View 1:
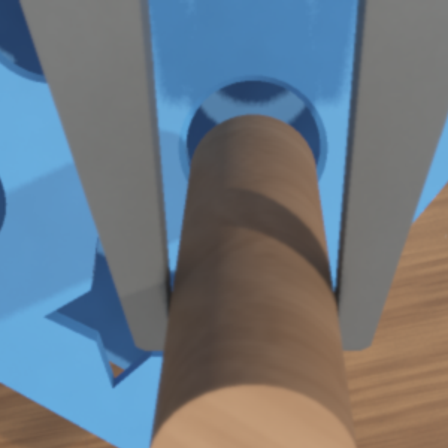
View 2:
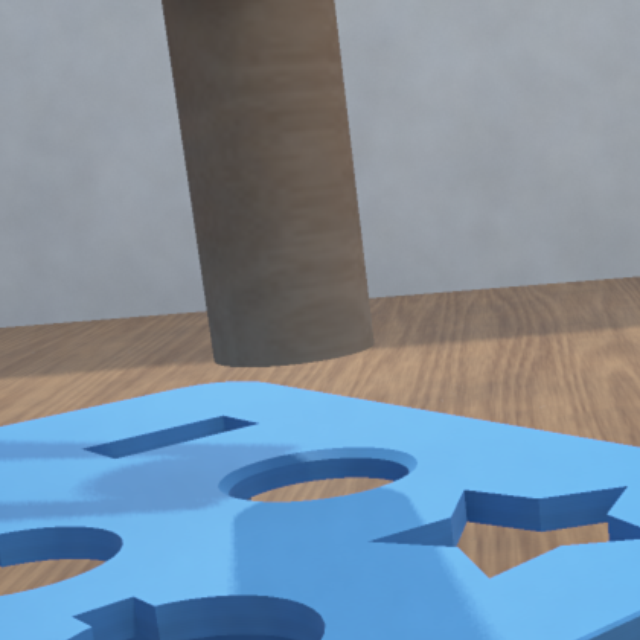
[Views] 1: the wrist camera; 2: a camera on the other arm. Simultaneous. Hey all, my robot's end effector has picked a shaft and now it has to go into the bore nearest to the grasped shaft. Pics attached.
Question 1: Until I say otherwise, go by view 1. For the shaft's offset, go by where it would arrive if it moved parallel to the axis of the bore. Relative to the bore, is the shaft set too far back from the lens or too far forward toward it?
Too far forward toward the lens, 1.5 mm.
